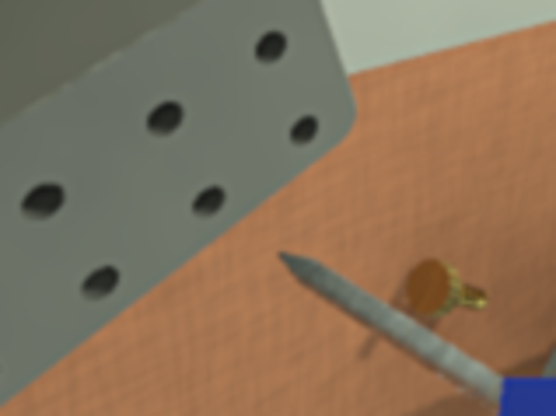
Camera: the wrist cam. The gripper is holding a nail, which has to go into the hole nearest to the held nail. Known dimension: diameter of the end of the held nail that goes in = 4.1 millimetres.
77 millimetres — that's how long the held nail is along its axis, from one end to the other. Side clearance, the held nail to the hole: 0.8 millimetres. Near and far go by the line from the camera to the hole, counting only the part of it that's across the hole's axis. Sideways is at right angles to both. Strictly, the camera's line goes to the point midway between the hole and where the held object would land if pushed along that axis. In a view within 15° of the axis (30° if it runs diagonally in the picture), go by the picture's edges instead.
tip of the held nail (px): [279, 253]
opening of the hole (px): [209, 202]
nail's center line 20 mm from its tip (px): [377, 317]
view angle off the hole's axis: 45°
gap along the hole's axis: 17 mm
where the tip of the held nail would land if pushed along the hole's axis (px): [217, 196]
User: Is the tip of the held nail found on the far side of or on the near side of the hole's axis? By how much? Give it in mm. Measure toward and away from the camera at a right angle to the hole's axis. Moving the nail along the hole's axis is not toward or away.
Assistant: 0 mm
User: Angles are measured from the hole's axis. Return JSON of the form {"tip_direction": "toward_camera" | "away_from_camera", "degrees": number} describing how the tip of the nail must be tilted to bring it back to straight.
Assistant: {"tip_direction": "away_from_camera", "degrees": 2}
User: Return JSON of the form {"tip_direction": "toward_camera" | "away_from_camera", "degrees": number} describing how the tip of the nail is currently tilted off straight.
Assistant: {"tip_direction": "toward_camera", "degrees": 2}
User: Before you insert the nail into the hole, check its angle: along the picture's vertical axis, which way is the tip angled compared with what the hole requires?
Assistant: Down
